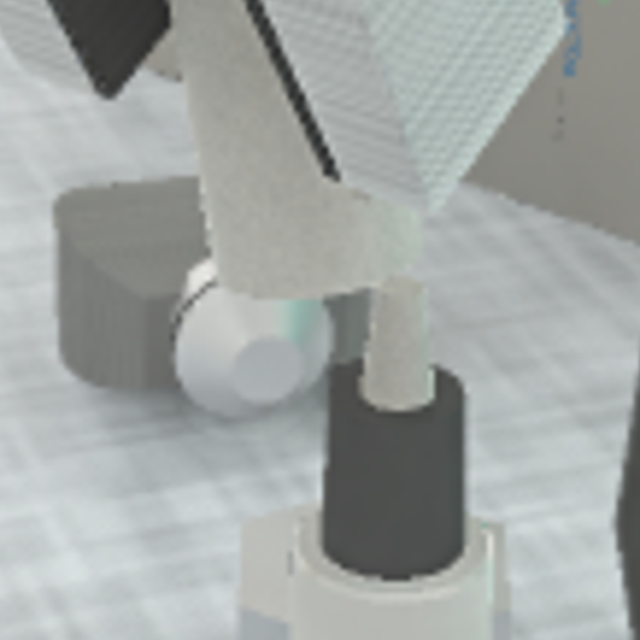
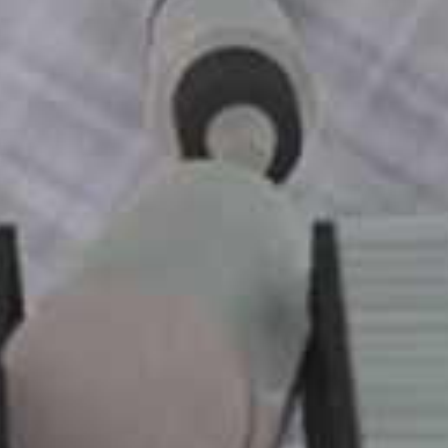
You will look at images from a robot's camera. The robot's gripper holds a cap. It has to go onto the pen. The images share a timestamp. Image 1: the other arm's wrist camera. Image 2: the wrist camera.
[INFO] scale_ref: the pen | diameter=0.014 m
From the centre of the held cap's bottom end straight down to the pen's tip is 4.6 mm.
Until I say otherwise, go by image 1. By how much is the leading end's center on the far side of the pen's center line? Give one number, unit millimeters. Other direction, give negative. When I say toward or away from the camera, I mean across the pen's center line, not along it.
-4.3
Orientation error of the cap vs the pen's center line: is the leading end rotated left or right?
right
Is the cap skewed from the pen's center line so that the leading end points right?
yes
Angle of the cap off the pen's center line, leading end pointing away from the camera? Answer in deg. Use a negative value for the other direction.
-6
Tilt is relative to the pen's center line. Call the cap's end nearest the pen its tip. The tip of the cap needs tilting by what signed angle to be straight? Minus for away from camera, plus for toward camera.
-6°
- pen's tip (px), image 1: (401, 286)
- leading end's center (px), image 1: (319, 261)
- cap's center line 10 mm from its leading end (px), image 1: (302, 155)
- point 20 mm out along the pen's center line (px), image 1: (407, 83)
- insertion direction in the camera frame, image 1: [-0.03, 0.88, 0.48]
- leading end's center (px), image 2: (212, 255)
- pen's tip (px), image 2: (246, 162)
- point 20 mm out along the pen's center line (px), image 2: (257, 214)
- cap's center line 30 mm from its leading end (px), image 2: (147, 363)
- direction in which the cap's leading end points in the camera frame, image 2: [0.11, -0.30, 0.95]
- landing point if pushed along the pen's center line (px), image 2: (211, 242)
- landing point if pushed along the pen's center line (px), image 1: (318, 307)
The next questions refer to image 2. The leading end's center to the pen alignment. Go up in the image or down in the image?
up
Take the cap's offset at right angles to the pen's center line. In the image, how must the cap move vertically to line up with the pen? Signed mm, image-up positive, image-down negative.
+7.9 mm
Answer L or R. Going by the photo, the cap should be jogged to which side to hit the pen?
R
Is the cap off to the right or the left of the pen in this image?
The left
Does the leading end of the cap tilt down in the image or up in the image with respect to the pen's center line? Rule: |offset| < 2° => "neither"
neither
